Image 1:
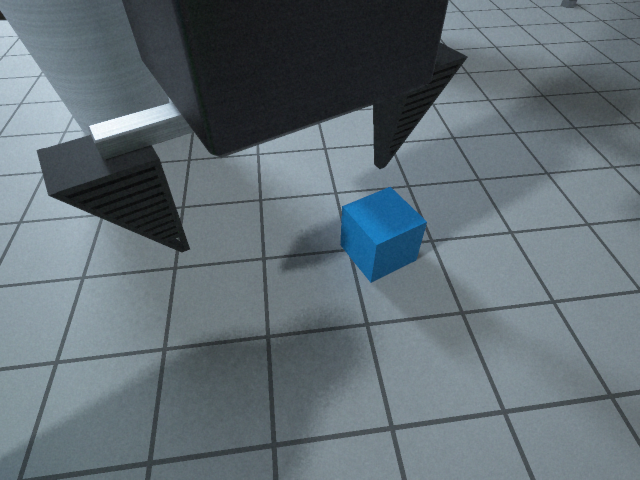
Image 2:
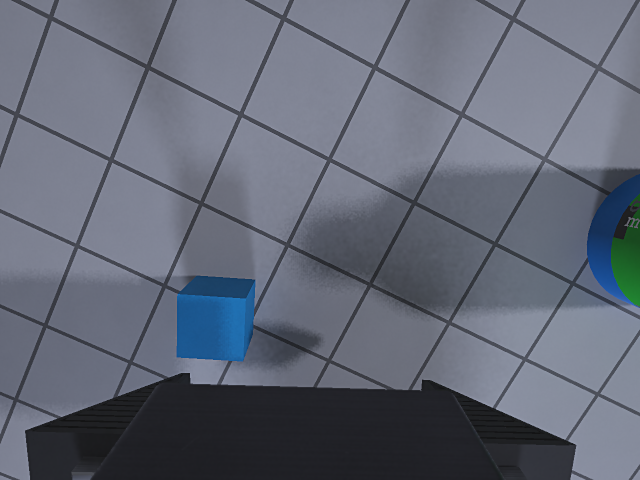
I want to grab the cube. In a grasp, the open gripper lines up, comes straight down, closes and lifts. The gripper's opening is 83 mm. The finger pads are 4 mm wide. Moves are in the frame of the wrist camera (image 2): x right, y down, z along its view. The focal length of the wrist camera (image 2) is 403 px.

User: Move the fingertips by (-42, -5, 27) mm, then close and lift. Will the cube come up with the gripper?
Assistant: Yes.
